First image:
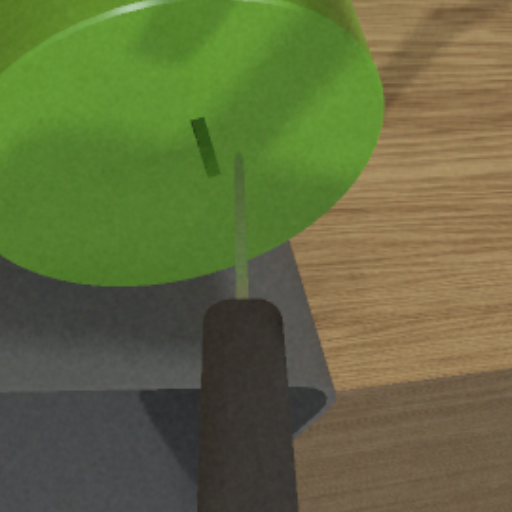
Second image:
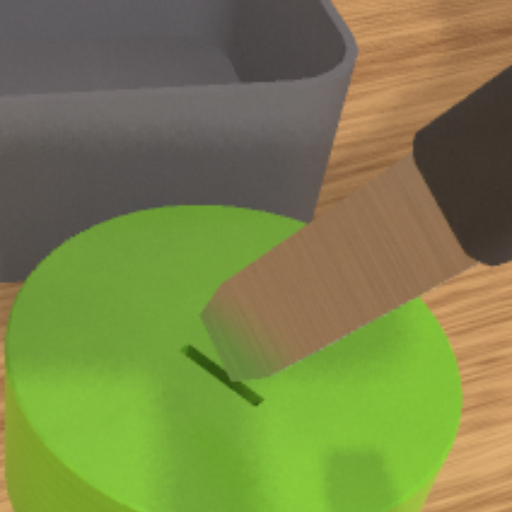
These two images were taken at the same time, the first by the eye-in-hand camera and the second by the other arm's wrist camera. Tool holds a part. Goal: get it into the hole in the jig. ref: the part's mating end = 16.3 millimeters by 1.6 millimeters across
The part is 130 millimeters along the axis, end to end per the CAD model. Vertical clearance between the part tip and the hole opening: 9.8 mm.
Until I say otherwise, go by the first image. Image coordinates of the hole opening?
[206, 148]

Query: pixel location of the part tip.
[239, 185]

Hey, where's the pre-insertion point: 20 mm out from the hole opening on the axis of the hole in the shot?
[232, 242]

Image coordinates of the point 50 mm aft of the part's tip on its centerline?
[243, 351]

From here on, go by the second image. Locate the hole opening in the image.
[221, 374]

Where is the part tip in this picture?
[217, 347]

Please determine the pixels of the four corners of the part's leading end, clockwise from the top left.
[199, 315], [202, 314], [235, 380], [231, 382]

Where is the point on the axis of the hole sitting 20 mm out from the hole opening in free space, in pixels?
[239, 290]

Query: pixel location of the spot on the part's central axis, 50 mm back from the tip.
[453, 202]

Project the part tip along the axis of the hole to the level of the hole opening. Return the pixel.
[208, 387]

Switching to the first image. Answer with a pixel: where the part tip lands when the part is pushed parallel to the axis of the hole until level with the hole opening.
[226, 140]

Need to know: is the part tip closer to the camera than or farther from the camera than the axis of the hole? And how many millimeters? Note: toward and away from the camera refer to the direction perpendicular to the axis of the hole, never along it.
closer, 0.5 mm

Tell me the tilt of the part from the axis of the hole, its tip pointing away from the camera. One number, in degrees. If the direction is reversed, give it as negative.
31

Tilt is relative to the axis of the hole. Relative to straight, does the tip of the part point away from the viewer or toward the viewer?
away

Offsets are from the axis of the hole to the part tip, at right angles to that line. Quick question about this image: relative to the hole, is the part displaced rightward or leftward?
It's displaced rightward.

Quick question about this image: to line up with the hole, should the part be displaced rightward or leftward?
It should be displaced leftward.

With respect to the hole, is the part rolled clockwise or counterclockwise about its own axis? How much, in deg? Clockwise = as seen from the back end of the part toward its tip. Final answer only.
clockwise, 11°

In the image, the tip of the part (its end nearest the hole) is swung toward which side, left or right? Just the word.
right

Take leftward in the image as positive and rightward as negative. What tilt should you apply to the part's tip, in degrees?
7°
